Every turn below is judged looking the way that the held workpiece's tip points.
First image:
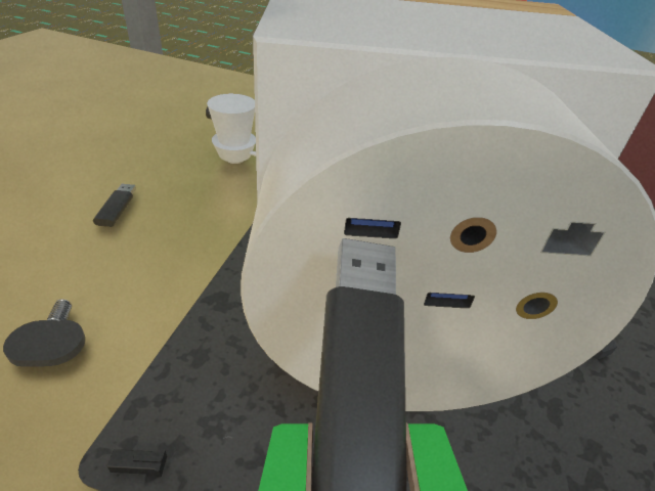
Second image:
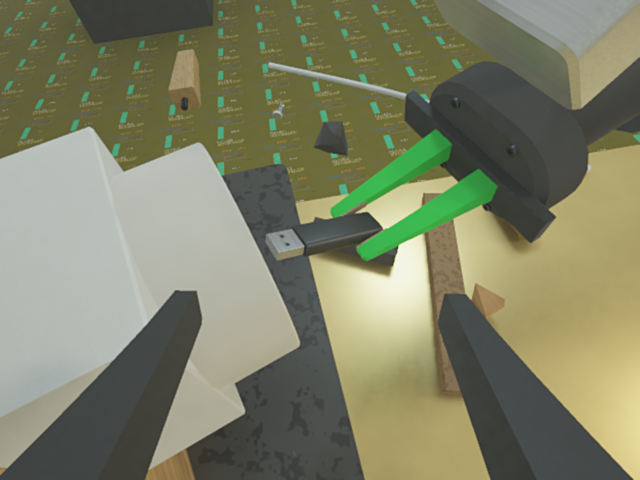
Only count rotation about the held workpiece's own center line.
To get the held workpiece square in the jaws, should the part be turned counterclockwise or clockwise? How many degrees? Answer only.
counterclockwise, 11°
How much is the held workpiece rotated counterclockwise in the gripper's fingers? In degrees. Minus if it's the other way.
-11
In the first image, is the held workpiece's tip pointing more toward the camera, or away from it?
away
